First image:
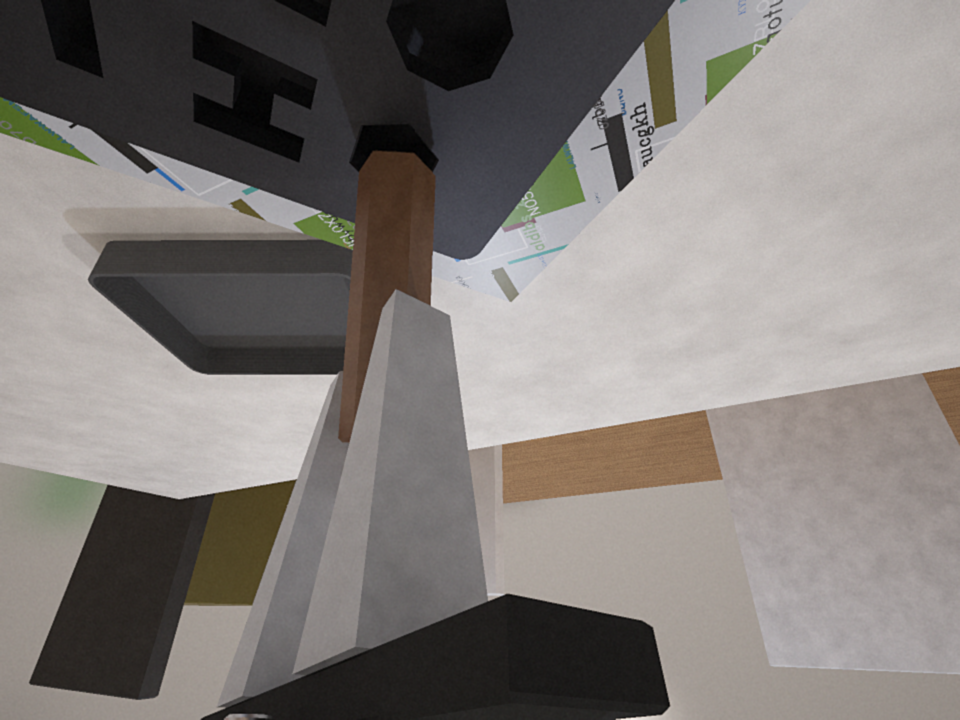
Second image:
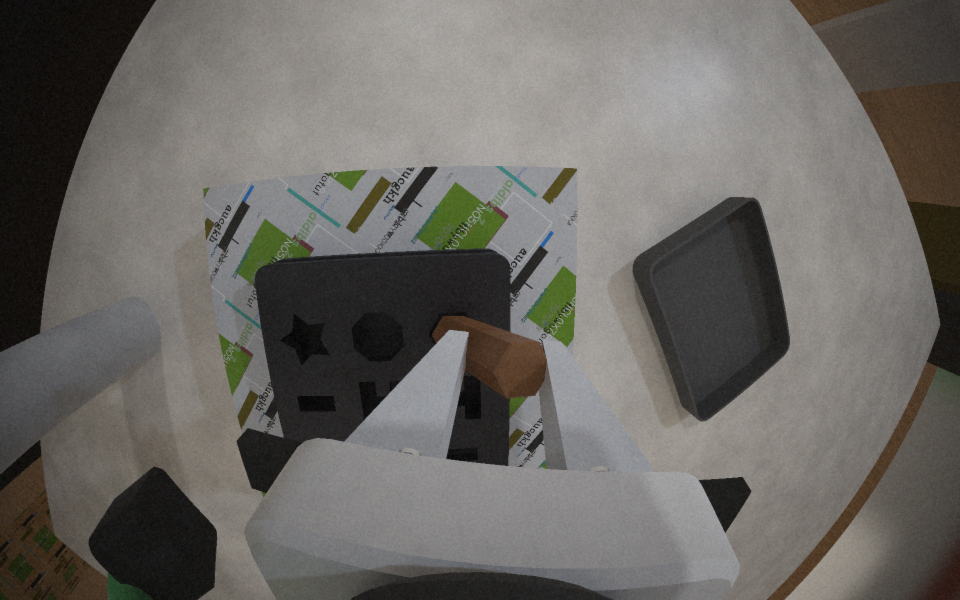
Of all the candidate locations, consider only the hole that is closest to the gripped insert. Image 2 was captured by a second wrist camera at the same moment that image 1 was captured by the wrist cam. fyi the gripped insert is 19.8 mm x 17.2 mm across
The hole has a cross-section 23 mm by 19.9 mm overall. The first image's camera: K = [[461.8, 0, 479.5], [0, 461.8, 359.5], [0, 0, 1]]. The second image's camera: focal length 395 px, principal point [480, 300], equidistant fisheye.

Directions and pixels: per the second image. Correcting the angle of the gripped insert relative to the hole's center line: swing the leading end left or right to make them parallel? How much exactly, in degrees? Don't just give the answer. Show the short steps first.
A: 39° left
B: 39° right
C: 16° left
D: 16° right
Leading end at [452, 334]
50 mm back along its center line: [497, 357]
If it were straight, that would be at [461, 379]
The difference has a component of 39.9 px right
At about 2.92 px/mm, that's 39.9 / 2.92 = 13.7 mm
Its back end leans asin(13.7 / 50) = 16° that way, so its leading end points left
Final answer: D

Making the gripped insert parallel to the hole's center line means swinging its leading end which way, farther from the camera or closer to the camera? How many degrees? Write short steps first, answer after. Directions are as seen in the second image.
Leading end at [452, 334]
50 mm back along its center line: [497, 357]
If it were straight, that would be at [461, 379]
The difference has a component of 11.5 px closer to the camera
At about 2.67 px/mm, that's 11.5 / 2.67 = 4.3 mm
Its back end leans asin(4.3 / 50) = 5° that way, so its leading end points farther from the camera
Final answer: Closer, 5°

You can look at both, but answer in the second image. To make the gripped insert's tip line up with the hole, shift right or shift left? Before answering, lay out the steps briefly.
Leading end at [452, 334], hole at [453, 333]
Gap along the axis ≈ 4.2 mm
Pushed straight in, it lands at [451, 331]
Its miss has a component of 1.5 px left
Scale that way ≈ 2.12 px/mm
Offset = 1.5 / 2.12 = 0.7 mm
Final answer: Right

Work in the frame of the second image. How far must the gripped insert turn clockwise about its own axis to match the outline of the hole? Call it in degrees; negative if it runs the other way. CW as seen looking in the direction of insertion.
-6

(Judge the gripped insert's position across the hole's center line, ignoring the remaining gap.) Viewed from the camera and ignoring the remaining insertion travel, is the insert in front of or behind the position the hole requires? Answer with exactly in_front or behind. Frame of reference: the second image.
in_front

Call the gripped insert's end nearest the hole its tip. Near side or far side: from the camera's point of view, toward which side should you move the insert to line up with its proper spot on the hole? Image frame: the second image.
Far side
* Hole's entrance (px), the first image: [393, 161]
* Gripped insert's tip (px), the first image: [397, 171]
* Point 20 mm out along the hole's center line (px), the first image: [386, 215]
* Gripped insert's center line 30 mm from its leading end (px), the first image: [391, 279]
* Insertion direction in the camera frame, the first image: [0.01, -0.87, 0.49]
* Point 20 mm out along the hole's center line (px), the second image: [456, 348]
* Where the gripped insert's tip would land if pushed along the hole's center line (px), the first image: [399, 160]

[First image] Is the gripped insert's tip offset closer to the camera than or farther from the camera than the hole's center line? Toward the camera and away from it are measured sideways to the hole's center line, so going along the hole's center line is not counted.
Closer

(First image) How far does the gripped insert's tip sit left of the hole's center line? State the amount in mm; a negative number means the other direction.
-1.3

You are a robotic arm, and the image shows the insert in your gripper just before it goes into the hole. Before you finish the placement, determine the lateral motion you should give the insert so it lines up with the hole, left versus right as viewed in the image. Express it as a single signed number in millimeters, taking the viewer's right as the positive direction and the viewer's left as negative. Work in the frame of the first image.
-1.3 mm

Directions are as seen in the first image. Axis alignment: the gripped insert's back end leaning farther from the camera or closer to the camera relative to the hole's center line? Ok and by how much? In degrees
Farther, 16°

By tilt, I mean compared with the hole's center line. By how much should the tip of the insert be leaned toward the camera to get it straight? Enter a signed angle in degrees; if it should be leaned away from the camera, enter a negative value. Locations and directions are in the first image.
-16°
